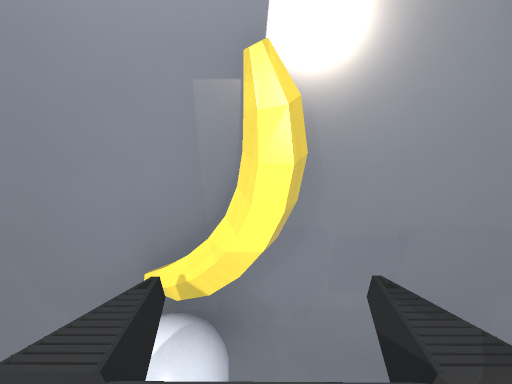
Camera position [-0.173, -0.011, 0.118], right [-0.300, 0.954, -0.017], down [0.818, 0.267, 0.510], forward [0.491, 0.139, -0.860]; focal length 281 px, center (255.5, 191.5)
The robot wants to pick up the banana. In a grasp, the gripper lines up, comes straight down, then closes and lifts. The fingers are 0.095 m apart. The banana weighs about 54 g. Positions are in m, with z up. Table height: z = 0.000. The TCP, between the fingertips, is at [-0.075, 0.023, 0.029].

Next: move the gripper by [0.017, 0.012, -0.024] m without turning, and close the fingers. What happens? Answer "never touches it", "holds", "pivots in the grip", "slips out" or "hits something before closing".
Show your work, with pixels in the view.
Open fingertips: [192, 278] and [359, 277]
Their height above the table: 0.005 m
Way in: a finger hits the banana at [183, 291].
Answer: hits something before closing
